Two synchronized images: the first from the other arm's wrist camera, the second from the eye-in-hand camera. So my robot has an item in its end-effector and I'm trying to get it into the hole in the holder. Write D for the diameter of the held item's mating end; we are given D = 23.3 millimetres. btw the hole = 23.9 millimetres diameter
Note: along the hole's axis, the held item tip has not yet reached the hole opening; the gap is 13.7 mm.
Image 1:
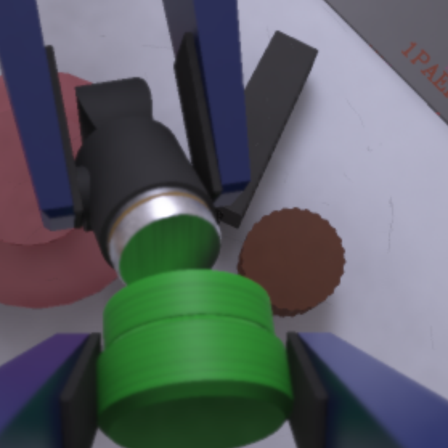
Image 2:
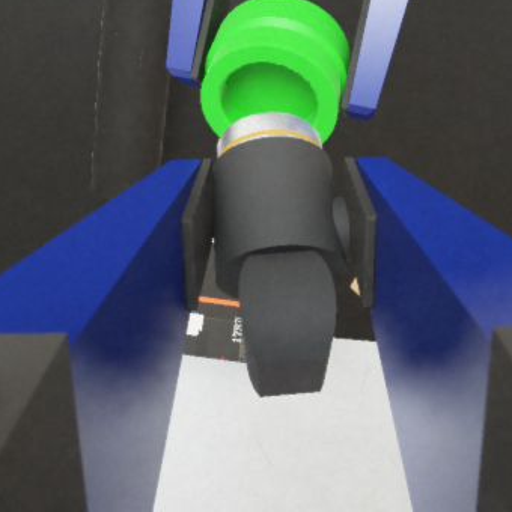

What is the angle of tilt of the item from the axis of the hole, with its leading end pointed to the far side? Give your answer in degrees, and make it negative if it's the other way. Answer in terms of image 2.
-12
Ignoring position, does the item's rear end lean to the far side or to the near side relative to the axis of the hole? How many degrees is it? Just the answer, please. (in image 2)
12 degrees to the far side
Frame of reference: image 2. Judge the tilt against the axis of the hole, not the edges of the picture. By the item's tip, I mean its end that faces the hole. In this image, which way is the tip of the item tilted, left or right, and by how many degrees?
Left, 16 degrees
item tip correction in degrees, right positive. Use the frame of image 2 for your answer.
16
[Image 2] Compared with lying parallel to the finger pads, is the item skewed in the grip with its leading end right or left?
Left
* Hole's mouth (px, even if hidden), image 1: [187, 314]
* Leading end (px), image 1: [170, 256]
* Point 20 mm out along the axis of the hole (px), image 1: [179, 231]
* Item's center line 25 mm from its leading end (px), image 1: [137, 185]
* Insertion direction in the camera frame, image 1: [0.09, 0.89, -0.45]
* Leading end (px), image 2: [268, 143]
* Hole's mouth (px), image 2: [268, 106]
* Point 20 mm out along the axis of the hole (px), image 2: [253, 159]
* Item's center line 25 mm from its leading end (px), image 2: [278, 241]
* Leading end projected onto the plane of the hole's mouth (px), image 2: [278, 107]
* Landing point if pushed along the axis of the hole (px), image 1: [175, 315]
